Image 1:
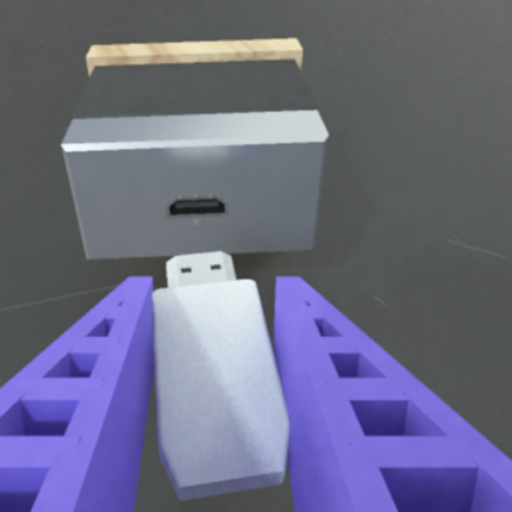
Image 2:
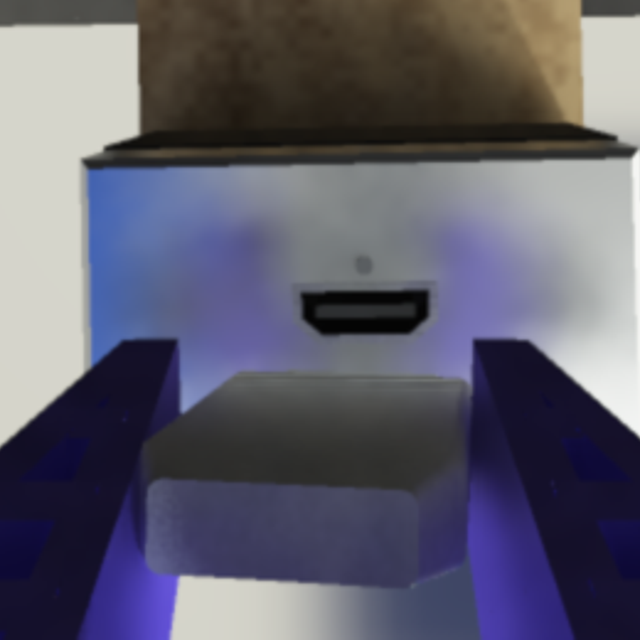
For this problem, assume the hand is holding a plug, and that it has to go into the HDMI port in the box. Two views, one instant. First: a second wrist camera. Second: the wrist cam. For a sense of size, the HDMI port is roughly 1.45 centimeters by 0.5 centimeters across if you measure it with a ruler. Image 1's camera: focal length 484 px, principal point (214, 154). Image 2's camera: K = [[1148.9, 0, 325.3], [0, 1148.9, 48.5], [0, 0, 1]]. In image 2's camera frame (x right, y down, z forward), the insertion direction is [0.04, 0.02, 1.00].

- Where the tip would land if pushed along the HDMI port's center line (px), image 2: (362, 339)
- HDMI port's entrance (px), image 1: (197, 206)
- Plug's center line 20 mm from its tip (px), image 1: (211, 344)
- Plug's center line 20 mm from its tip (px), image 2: (333, 443)
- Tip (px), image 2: (361, 396)
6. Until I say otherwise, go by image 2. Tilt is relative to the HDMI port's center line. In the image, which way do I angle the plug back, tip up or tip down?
Tip up
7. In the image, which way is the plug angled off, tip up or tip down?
Tip down
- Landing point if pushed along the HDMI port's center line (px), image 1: (198, 197)
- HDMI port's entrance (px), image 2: (365, 312)
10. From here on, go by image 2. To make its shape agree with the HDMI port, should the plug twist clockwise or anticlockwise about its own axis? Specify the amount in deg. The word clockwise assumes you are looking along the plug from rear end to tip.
1° anticlockwise
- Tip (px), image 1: (198, 259)
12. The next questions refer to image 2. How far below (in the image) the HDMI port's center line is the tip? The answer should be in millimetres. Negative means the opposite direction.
3.0
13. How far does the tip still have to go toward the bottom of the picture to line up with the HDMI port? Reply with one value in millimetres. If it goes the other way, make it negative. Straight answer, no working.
-3.0
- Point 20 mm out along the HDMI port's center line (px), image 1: (197, 262)
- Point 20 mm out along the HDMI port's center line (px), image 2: (365, 357)
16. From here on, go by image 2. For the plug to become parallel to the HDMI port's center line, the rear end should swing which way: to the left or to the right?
Right
